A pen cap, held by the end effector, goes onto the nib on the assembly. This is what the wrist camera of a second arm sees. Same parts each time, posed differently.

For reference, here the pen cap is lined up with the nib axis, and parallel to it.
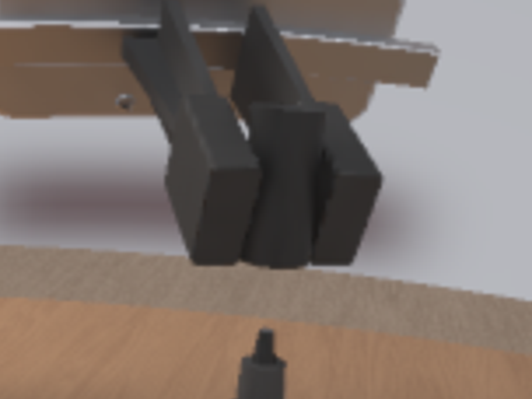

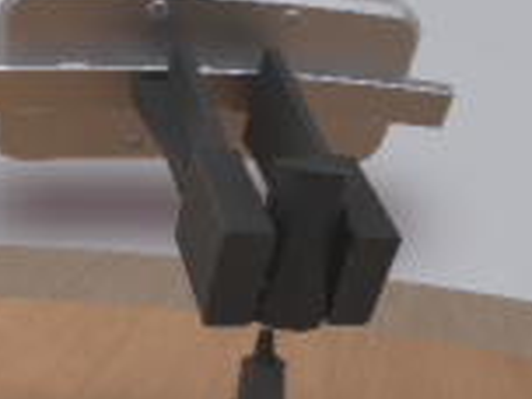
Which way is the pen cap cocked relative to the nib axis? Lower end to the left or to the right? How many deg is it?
Left, 3.4°
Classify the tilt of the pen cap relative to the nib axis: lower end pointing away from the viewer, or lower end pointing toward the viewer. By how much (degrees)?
Away, 0.8°
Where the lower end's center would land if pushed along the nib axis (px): (282, 342)
